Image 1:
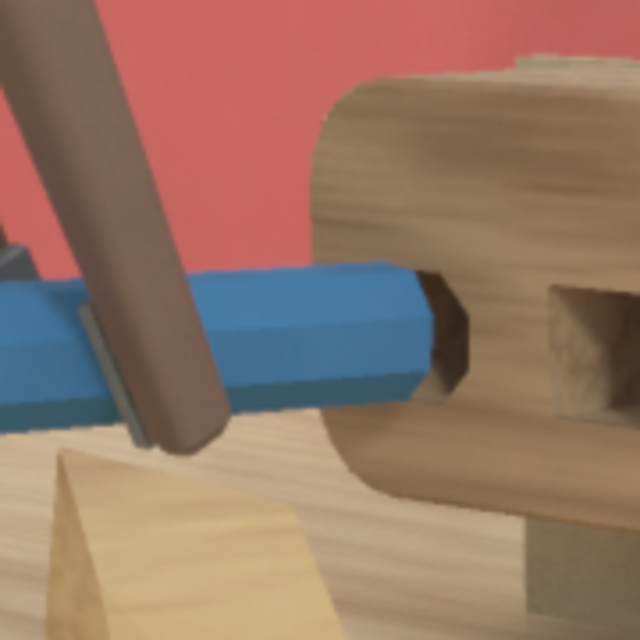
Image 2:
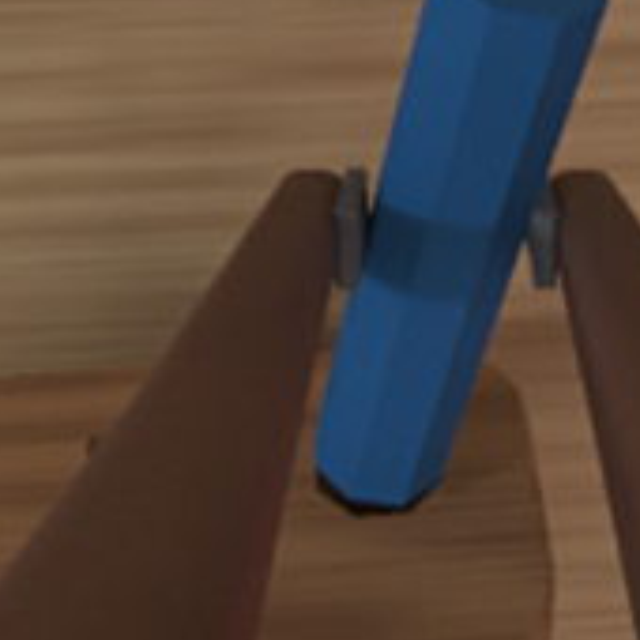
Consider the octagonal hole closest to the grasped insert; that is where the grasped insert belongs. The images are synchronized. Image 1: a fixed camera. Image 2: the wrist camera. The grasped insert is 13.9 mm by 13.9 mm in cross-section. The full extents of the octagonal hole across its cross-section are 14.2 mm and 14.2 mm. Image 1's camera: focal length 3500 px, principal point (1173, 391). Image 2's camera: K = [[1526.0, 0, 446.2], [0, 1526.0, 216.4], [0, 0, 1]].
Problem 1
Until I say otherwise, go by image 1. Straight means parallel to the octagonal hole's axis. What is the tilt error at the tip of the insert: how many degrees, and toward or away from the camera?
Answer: 12.2° toward the camera
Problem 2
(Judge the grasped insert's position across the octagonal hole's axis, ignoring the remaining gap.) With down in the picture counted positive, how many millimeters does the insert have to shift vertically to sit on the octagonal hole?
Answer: 1 mm
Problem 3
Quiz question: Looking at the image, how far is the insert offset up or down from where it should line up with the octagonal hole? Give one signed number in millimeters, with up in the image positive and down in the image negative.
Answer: +1 mm
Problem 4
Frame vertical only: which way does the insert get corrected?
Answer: Toward the bottom
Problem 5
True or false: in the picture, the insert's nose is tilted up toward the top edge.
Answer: False
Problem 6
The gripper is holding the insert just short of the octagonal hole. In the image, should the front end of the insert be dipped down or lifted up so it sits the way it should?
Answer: up
